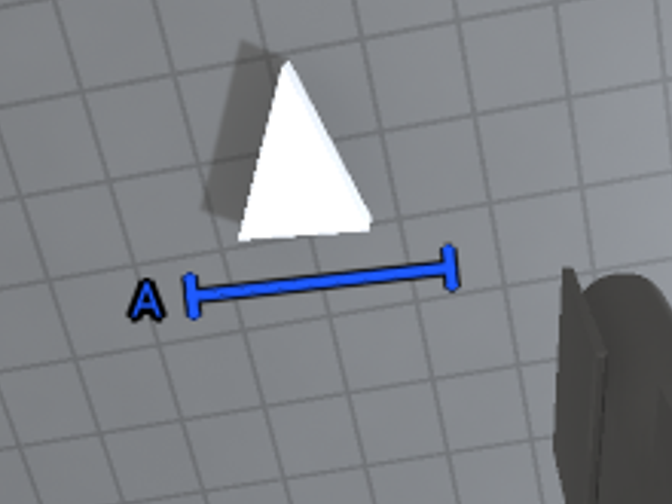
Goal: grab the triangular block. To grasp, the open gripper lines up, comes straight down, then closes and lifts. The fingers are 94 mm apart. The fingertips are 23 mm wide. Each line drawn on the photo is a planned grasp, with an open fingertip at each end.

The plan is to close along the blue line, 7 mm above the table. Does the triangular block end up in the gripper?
No
